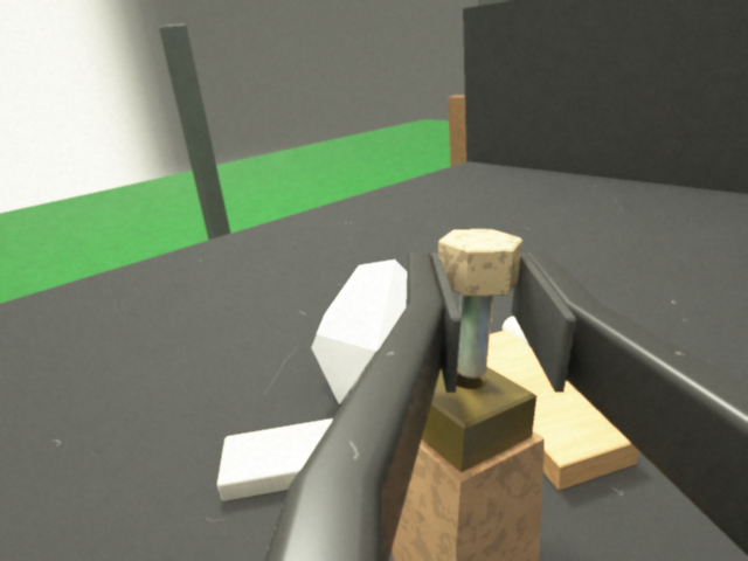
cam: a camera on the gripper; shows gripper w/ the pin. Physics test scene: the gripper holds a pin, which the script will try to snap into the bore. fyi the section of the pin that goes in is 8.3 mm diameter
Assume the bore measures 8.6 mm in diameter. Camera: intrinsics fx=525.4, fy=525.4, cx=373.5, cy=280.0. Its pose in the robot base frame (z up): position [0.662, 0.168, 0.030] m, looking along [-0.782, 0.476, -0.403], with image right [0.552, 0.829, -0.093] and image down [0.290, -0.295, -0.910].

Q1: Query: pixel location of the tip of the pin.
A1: (471, 373)

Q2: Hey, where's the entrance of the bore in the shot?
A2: (467, 378)

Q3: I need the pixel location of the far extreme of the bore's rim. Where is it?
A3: (468, 371)

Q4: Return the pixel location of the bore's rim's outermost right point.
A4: (483, 380)

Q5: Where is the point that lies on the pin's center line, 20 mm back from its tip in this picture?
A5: (476, 305)

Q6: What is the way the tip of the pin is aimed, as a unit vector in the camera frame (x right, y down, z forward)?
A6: [0.00, 0.94, 0.35]

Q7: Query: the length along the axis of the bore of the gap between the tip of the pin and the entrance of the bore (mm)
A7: 1.8

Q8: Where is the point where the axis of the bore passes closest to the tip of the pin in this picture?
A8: (468, 373)

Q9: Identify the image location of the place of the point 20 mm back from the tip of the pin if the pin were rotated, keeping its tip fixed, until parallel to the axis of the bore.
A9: (476, 305)

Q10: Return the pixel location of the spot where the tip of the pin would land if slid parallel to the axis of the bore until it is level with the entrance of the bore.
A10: (470, 378)

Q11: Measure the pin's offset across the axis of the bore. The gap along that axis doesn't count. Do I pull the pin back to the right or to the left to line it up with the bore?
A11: left

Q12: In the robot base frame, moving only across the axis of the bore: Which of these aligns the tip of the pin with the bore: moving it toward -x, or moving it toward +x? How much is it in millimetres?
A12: 0.4 mm -x

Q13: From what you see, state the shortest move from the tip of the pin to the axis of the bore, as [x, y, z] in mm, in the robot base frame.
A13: [-0.4, -0.6, 0.1]

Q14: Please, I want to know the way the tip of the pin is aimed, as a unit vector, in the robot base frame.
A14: [0.00, -0.11, -0.99]

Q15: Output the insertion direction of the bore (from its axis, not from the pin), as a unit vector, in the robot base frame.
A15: [0.00, -0.11, -0.99]
